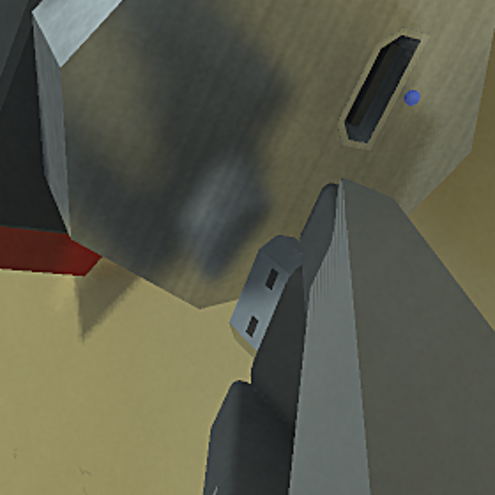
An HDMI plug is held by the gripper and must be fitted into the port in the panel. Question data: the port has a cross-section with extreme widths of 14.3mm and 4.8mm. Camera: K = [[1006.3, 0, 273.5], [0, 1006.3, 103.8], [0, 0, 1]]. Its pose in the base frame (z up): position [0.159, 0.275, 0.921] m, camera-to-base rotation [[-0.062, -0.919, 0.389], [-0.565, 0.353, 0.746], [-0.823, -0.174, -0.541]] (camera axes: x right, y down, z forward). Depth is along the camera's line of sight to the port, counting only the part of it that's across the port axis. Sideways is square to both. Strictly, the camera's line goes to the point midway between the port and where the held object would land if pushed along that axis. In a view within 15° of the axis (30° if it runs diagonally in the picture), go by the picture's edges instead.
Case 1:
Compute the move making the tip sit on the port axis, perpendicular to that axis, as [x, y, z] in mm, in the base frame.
[16.6, -20.7, -6.3]
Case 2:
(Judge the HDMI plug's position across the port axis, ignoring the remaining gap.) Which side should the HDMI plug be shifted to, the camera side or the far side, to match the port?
The camera side, 9.5 mm.
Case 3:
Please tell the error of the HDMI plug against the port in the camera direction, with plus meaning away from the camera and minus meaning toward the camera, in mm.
+9.5 mm
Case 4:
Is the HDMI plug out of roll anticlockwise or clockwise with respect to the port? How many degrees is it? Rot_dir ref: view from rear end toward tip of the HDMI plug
4° clockwise
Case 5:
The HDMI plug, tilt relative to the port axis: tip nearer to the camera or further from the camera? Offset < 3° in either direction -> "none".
none
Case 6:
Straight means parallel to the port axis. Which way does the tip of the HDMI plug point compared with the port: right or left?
Left
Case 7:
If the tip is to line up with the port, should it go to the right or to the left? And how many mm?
25.6 mm right
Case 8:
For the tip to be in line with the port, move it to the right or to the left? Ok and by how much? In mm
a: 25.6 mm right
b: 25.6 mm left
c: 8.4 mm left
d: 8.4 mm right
a
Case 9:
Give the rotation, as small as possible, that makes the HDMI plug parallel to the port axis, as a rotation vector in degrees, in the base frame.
[-3, 4, -11]
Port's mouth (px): (378, 89)
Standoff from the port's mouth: 4.2 mm
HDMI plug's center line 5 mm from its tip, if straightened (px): (274, 314)
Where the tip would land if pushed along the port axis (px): (244, 264)
